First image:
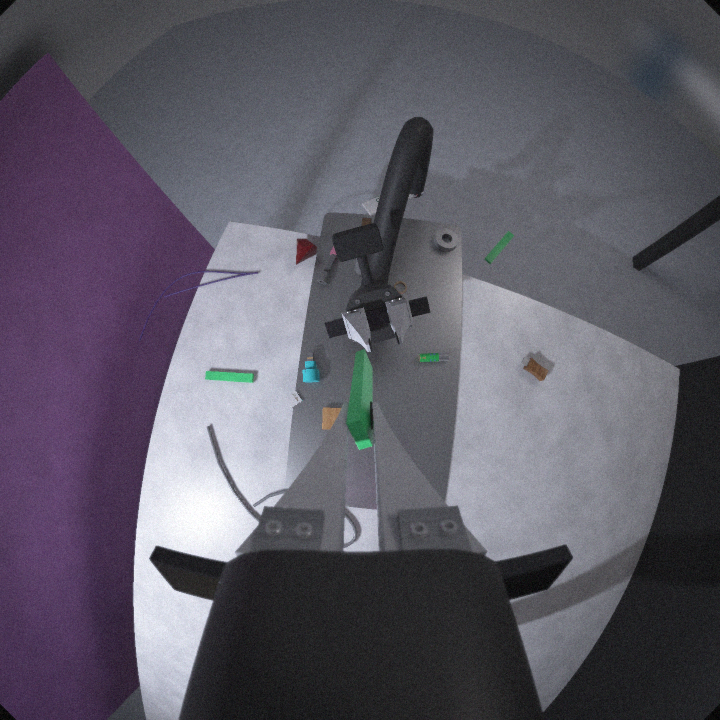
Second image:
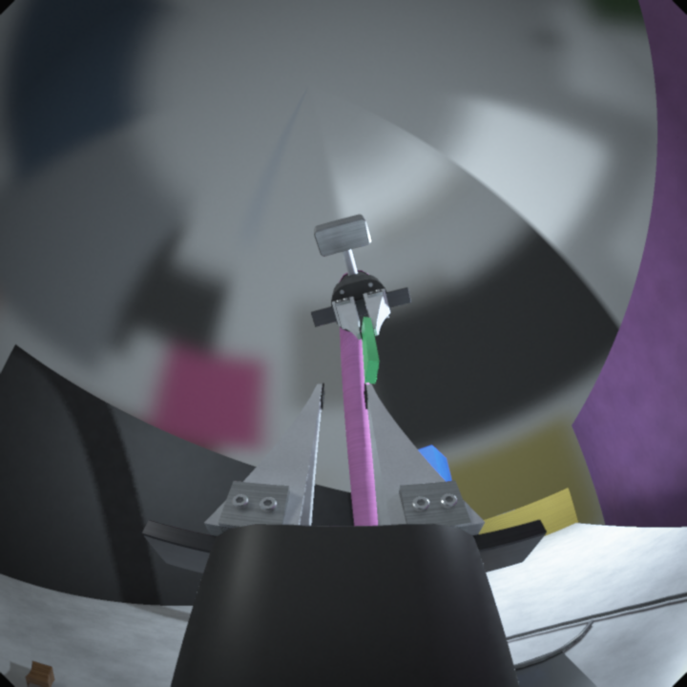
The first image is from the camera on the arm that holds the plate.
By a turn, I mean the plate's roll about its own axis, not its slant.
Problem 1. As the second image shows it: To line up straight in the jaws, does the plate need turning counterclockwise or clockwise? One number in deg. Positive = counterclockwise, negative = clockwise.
+22
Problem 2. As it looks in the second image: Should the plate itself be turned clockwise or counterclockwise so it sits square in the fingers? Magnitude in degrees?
Counterclockwise, 22°
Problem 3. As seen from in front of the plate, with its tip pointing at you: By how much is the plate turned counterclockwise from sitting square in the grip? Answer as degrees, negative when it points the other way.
-22
